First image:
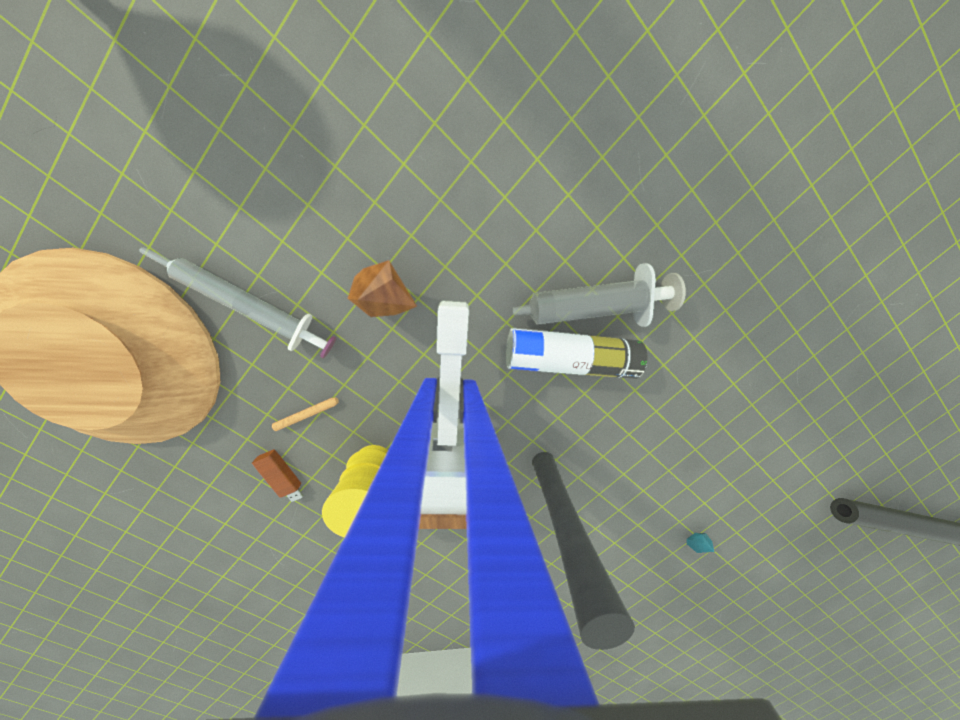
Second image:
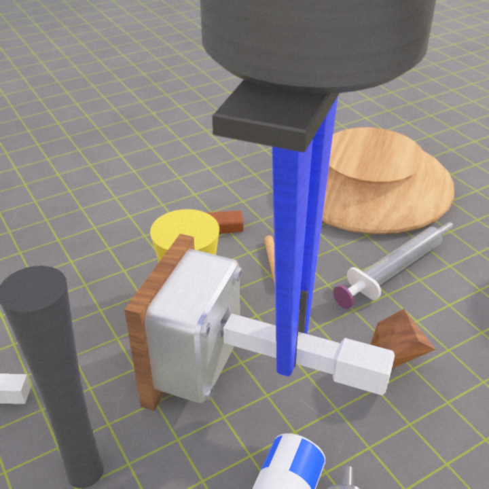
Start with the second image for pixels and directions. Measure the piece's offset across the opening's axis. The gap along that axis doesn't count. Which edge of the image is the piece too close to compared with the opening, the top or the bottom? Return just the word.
bottom

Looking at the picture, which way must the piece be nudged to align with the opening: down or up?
Up

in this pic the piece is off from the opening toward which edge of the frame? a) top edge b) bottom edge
b
